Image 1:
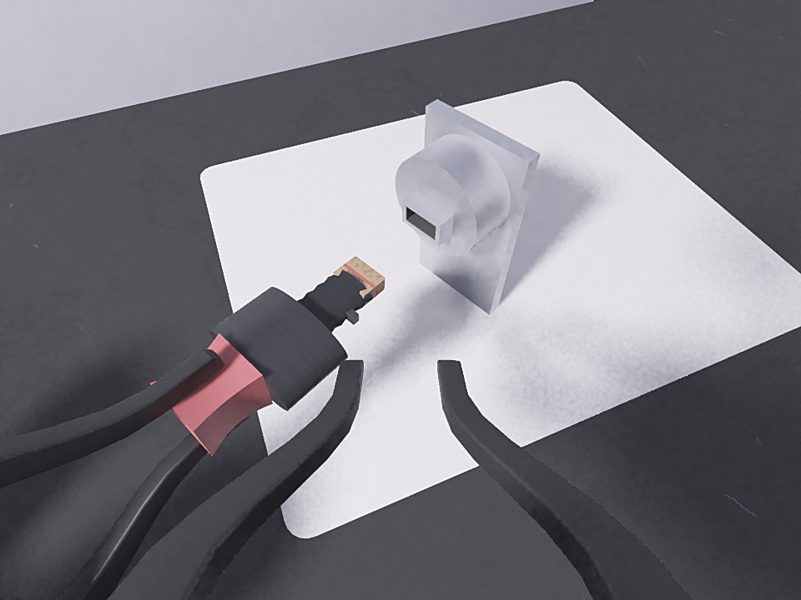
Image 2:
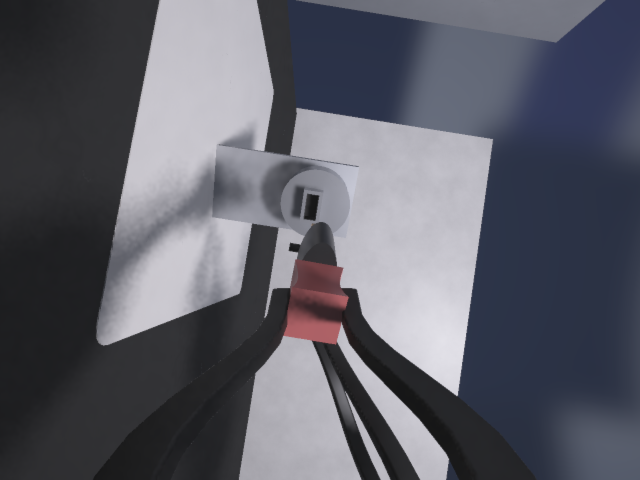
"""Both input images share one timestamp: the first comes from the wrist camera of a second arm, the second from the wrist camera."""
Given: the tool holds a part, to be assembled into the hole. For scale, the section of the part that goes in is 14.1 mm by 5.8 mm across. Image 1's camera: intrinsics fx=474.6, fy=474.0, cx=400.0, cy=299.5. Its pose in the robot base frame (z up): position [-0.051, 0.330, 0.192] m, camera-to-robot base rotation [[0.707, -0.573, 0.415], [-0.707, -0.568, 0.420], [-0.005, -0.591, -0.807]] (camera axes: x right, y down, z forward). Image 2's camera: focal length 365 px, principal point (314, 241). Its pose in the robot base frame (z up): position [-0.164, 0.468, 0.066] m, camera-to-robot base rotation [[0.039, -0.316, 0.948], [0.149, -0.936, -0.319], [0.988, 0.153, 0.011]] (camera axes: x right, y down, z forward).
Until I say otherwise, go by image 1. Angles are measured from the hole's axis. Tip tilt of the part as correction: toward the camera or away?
As correction, the tip should be tilted 4° toward the camera.
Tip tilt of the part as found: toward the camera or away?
As found, the tip is tilted 4° away from the camera.
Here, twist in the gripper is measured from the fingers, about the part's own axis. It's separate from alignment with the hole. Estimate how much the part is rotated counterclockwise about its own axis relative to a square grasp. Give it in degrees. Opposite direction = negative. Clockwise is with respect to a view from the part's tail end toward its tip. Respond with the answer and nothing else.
-11
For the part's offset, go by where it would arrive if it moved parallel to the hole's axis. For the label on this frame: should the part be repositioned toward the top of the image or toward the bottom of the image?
Top
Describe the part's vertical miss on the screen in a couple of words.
Too far down
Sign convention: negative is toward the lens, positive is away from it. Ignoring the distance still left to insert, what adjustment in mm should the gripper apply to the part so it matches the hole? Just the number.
7.6
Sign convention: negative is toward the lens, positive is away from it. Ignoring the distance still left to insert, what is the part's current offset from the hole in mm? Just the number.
-7.6
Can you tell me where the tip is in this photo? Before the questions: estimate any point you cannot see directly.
(370, 272)
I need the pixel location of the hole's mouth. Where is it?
(420, 223)
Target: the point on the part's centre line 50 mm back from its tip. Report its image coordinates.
(250, 366)
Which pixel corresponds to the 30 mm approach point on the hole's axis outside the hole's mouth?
(362, 265)
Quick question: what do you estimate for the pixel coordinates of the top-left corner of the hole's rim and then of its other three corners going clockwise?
(406, 207), (435, 226), (434, 239), (406, 219)
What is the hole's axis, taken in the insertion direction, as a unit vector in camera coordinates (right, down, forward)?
[0.71, -0.57, 0.42]
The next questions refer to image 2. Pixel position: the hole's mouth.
(311, 207)
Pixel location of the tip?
(314, 236)
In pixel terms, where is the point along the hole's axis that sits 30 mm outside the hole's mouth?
(308, 220)
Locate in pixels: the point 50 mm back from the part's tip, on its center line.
(314, 283)
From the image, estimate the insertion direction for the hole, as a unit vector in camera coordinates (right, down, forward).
[0.04, -0.32, 0.95]
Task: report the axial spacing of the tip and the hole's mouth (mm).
32.2 mm
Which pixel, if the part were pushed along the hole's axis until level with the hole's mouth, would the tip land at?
(316, 220)
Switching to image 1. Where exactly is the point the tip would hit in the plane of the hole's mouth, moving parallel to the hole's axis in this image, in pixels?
(434, 224)
